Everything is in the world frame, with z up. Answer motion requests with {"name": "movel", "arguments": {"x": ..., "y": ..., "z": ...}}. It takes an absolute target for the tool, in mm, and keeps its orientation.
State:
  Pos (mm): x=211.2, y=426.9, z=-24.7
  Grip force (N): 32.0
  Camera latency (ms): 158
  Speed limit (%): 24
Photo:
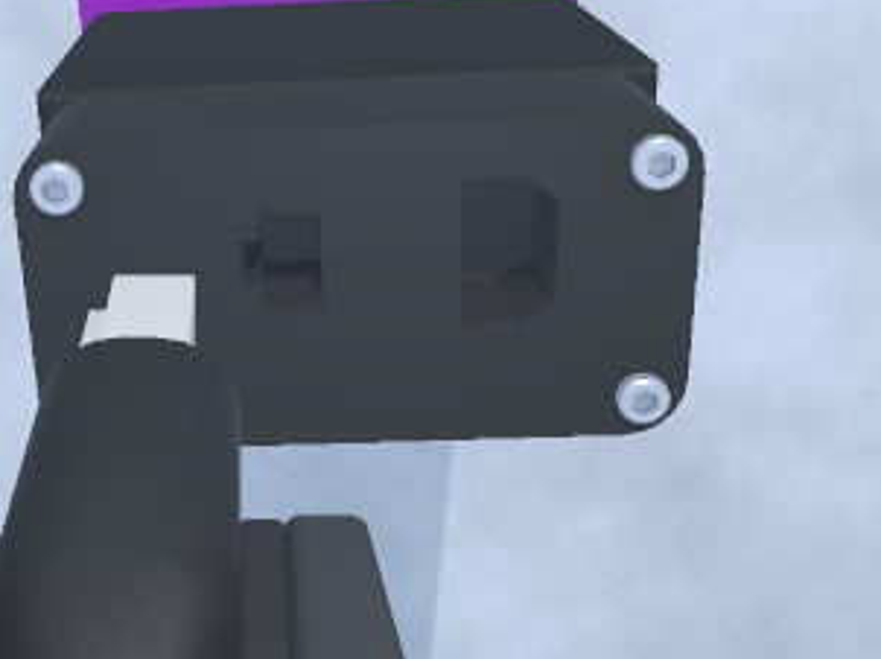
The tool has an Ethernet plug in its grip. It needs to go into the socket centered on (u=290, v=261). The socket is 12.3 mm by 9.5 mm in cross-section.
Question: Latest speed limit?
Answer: 24%
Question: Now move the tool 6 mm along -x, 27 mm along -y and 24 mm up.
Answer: {"name": "movel", "arguments": {"x": 205.2, "y": 399.9, "z": -0.7}}
